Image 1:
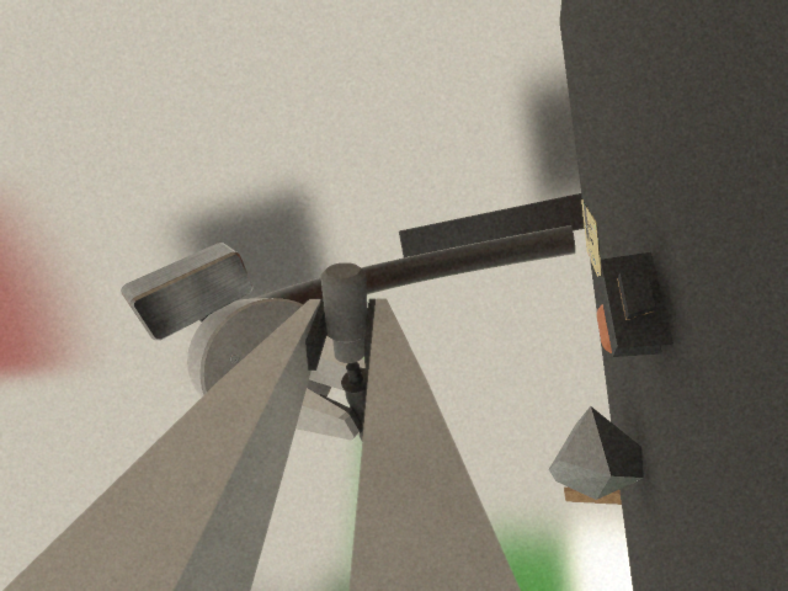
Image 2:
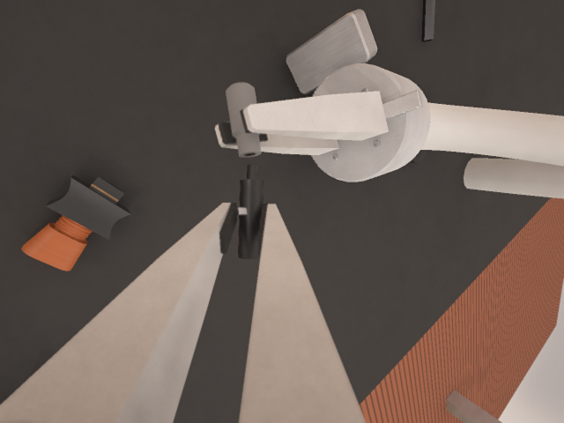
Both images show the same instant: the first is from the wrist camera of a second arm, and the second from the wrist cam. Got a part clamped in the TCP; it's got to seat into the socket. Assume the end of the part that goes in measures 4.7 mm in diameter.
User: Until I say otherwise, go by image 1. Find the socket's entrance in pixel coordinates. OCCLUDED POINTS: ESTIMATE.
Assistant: (349, 353)

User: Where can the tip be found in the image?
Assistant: (352, 365)

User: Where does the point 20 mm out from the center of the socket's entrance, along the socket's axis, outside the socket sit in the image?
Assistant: (353, 396)

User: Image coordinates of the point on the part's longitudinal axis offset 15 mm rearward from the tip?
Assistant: (360, 393)

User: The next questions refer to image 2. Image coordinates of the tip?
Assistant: (252, 165)

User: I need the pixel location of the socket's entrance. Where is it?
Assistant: (250, 154)

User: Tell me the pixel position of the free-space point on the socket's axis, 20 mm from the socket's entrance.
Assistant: (256, 197)

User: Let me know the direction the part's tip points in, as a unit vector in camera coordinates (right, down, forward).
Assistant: [0.03, -1.00, 0.02]

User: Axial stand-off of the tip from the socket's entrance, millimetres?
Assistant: 5 mm

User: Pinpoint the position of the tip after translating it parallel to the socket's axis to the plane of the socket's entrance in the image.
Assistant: (250, 155)

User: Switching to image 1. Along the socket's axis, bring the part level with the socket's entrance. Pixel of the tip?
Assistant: (351, 354)

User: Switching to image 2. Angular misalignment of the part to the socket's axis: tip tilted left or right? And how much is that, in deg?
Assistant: 10 deg right

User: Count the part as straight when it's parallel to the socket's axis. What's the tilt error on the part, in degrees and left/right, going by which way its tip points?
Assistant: 10° right

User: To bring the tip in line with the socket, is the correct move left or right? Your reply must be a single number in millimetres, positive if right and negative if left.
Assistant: 0
